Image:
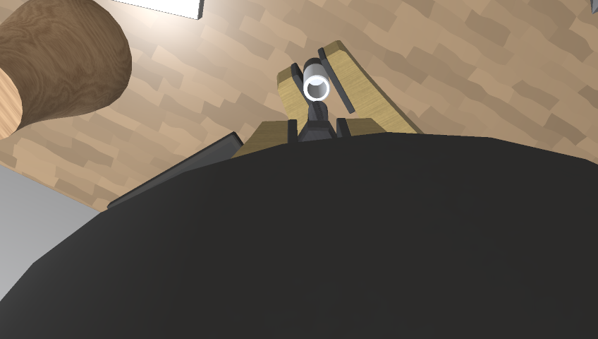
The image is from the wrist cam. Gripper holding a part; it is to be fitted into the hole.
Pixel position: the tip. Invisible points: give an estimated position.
(317,109)
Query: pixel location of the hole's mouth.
(317,88)
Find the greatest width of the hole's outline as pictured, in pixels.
20
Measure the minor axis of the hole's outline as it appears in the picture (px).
19
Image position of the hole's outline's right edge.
(326,87)
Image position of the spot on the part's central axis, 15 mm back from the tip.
(317,127)
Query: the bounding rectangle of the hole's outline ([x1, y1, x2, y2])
[307, 79, 326, 98]
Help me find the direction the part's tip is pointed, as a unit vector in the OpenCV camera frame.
[0.04, -0.42, 0.90]
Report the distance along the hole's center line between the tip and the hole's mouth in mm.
11.8 mm
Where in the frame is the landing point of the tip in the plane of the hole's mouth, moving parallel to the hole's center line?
(316,98)
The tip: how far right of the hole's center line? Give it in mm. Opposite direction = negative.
-0.3
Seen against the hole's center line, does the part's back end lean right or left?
left
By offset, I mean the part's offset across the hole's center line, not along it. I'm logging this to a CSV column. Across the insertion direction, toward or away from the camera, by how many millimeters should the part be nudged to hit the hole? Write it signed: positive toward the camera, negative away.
3.2
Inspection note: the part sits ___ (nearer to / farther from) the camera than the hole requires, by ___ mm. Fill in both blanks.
Farther from, 3.2 mm
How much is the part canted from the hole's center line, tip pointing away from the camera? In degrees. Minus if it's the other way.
-1
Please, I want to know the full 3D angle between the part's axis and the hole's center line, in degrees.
2
